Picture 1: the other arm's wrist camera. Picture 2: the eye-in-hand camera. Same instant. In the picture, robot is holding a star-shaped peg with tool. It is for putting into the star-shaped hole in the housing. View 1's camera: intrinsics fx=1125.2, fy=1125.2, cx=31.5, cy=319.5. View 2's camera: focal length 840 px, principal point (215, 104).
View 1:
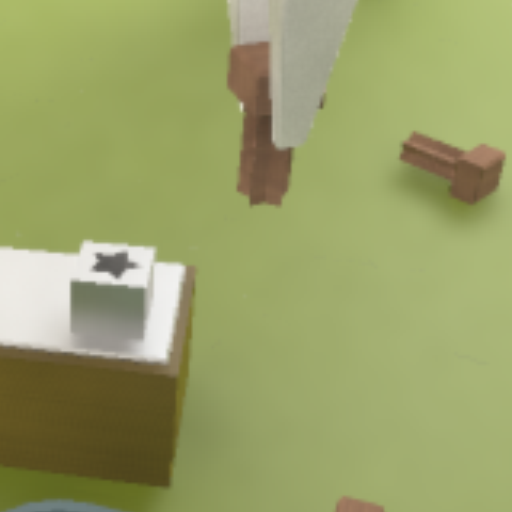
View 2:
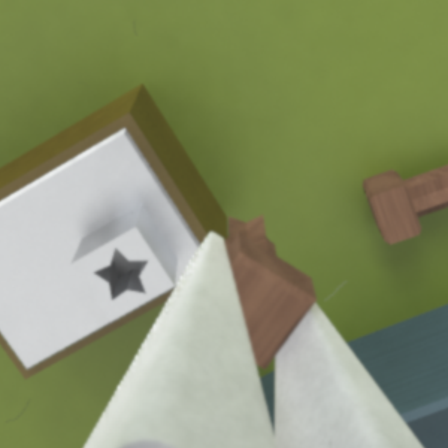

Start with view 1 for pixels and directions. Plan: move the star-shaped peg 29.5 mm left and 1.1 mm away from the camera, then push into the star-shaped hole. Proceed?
Not yet. Twist the star-shaped peg 26° clockwise, as seen from its back end. Then make that move, and slide it straight in.
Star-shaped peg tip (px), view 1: (263, 195)
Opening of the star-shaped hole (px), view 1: (113, 263)
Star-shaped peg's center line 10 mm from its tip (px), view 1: (268, 150)
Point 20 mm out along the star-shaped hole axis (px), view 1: (115, 181)
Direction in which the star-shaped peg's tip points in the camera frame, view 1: [0.02, 0.81, 0.59]
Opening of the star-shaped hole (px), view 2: (122, 275)
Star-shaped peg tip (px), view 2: (246, 237)
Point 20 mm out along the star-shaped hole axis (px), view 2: (110, 320)
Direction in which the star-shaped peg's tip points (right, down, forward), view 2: [0.01, -0.22, 0.98]
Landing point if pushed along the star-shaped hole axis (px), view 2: (243, 202)
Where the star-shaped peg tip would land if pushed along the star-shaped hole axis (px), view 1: (254, 275)
